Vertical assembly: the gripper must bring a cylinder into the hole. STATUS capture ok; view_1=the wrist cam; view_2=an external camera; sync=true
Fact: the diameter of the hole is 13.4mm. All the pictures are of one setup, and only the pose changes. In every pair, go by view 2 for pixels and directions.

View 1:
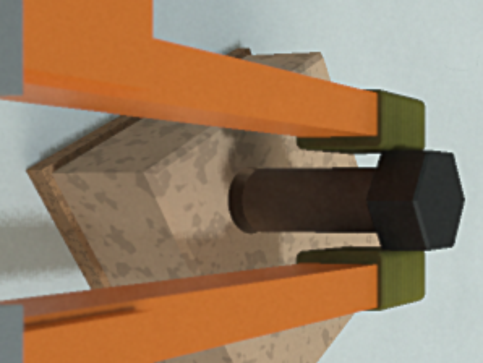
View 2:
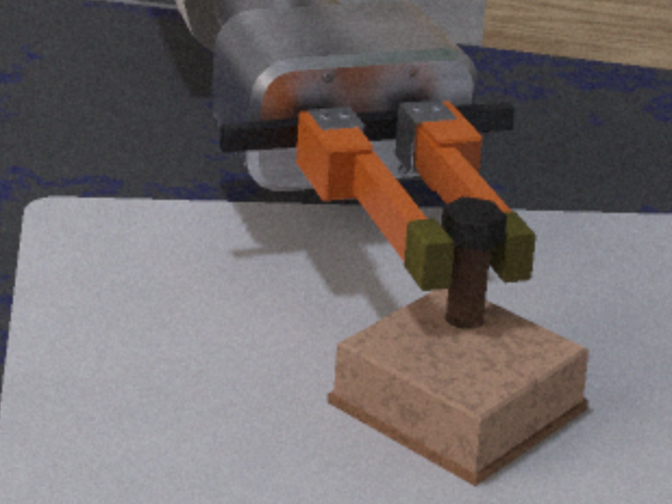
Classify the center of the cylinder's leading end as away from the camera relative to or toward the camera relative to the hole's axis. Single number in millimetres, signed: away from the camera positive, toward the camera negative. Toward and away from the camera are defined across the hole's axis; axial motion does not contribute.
0.0
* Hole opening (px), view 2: x=464, y=318
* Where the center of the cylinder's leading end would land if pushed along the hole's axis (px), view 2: x=464, y=318
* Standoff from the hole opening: 3.0 mm

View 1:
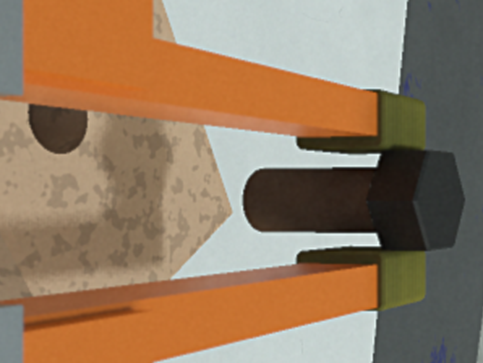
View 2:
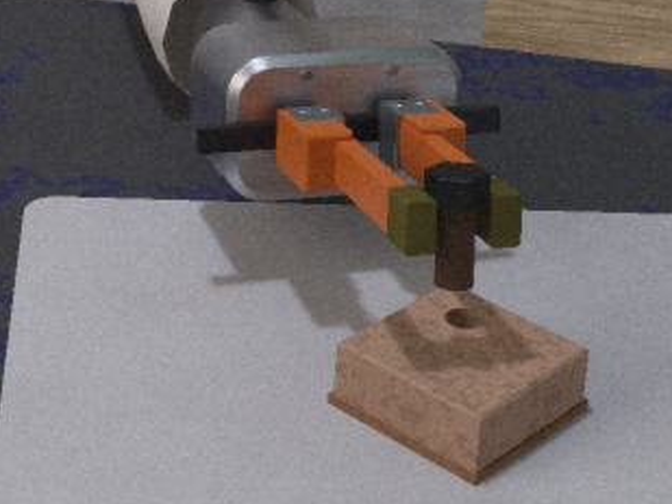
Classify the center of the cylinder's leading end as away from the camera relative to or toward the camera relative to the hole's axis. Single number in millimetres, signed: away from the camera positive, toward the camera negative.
-24.5
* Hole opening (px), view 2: x=464, y=318
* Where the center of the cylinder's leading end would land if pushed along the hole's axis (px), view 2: x=447, y=355
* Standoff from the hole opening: 26.5 mm

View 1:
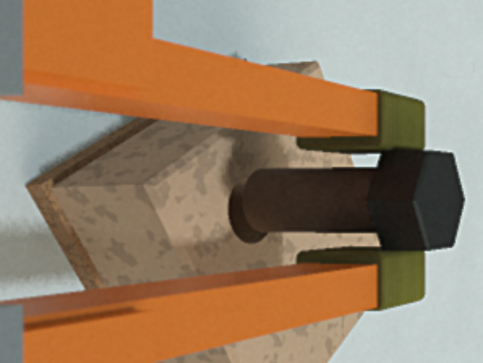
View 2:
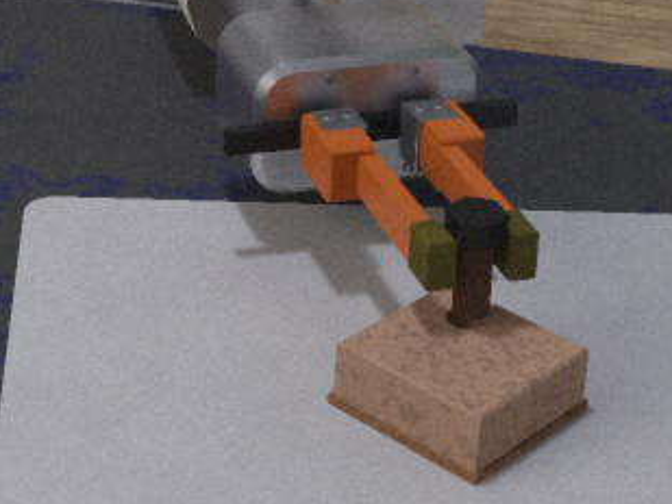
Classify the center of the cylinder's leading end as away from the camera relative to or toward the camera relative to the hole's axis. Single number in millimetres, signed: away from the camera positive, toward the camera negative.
0.8
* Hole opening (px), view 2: x=464, y=318
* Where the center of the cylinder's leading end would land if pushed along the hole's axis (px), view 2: x=469, y=318
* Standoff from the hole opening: 3.0 mm

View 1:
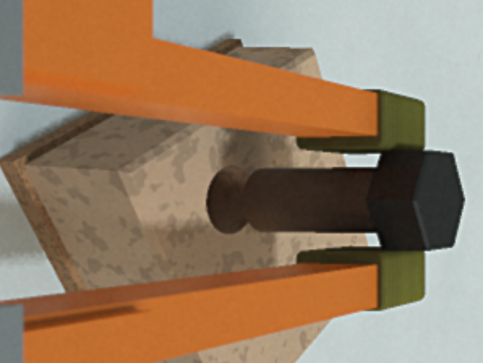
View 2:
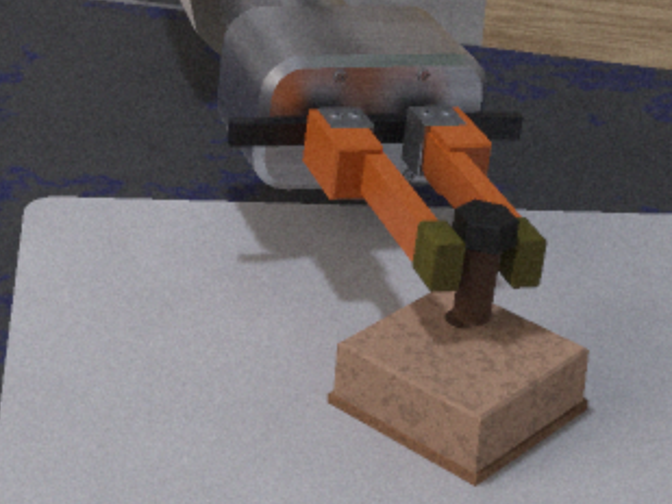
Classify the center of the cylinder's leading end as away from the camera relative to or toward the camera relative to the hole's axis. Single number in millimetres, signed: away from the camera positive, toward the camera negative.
-3.9
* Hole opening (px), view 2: x=464, y=318
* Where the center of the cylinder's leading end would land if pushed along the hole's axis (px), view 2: x=470, y=325
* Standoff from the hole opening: 4.0 mm

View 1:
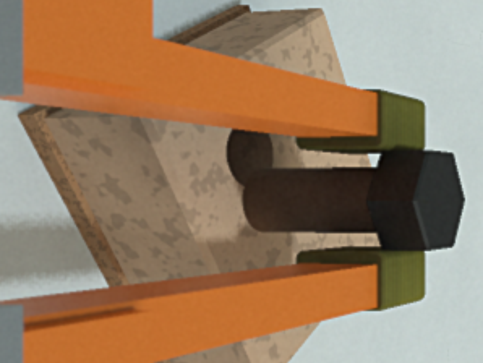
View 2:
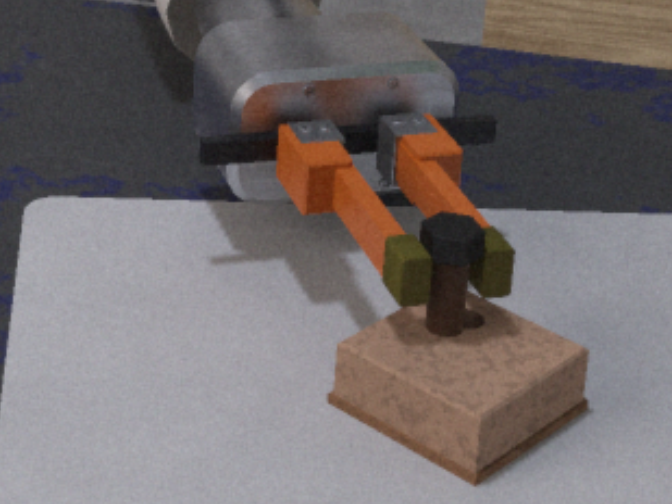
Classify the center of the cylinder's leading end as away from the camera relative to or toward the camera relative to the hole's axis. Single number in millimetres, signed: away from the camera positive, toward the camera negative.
-7.4
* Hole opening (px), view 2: x=464, y=318
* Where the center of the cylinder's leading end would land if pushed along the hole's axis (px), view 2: x=444, y=327
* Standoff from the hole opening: 0.2 mm

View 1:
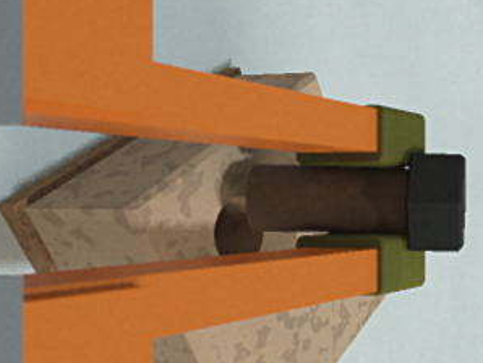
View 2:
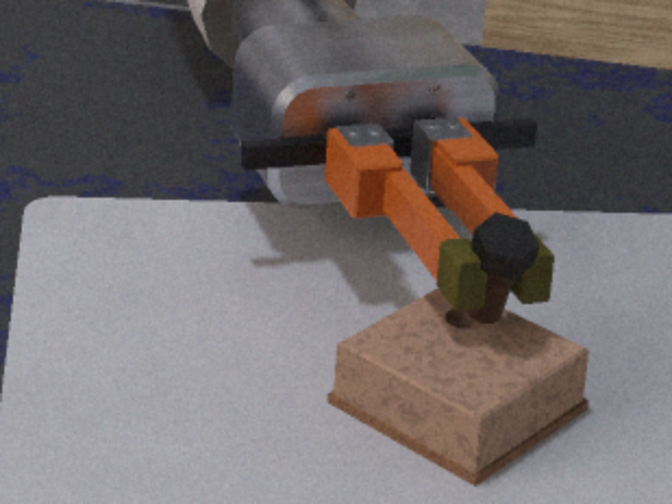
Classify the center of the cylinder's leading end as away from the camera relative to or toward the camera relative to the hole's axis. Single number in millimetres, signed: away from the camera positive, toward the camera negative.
2.7
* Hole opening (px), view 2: x=464, y=318
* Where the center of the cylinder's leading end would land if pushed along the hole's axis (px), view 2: x=482, y=317
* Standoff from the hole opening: 3.3 mm
